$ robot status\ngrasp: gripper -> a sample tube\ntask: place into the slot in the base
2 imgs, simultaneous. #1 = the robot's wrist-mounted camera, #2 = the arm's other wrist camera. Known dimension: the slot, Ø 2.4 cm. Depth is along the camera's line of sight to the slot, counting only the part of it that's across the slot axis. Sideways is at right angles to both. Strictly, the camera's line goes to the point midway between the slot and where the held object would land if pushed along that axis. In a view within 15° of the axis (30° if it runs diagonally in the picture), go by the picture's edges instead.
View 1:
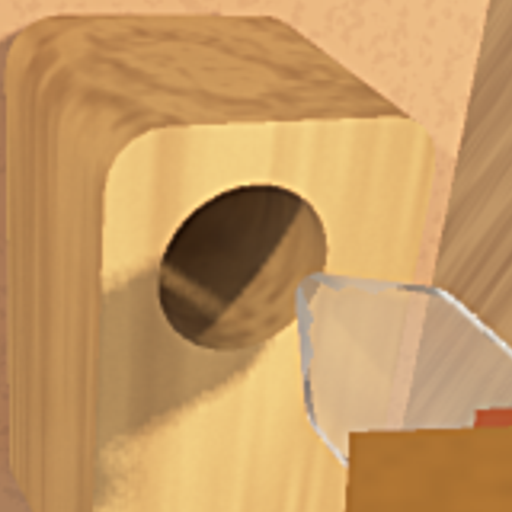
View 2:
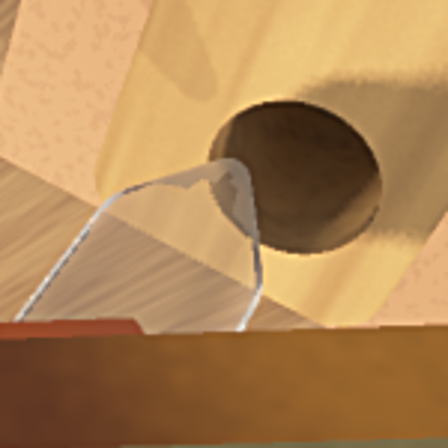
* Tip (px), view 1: [315, 292]
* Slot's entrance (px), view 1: [245, 270]
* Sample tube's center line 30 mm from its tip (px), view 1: [431, 413]
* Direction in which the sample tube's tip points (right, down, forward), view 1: [-0.48, -0.55, 0.69]
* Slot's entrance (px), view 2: [291, 180]
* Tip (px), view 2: [229, 176]
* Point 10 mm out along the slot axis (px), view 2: [266, 218]
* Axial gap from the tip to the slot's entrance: 6.4 mm
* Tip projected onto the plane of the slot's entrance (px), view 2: [246, 153]
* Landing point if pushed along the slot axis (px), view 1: [293, 269]

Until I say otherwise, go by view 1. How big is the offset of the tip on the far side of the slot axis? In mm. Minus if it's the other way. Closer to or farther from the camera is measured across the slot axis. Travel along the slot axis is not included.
+5.4

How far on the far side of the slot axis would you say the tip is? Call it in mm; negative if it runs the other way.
+5.4

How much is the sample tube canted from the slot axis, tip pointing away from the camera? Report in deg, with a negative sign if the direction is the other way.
+2

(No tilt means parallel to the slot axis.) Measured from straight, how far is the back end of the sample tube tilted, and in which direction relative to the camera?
2°, toward the camera

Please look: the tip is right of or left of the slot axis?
Right

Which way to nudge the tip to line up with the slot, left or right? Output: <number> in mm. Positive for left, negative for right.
+4.7
